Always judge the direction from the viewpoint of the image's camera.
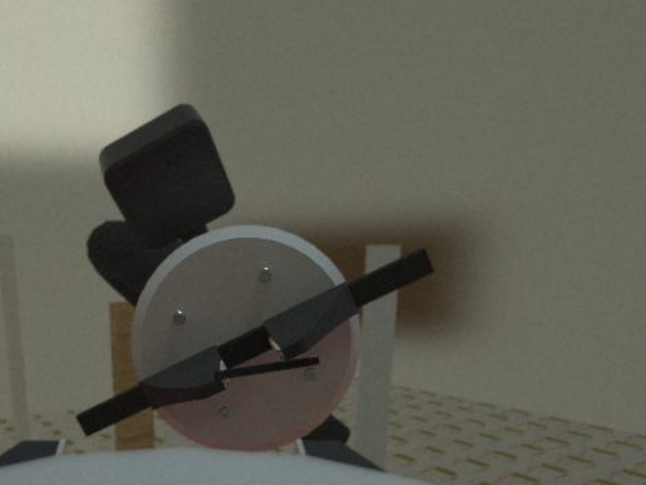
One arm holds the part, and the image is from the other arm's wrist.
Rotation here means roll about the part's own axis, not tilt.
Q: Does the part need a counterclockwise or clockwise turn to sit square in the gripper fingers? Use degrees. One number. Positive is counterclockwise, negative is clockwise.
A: 17

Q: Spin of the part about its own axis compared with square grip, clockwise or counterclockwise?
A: Clockwise
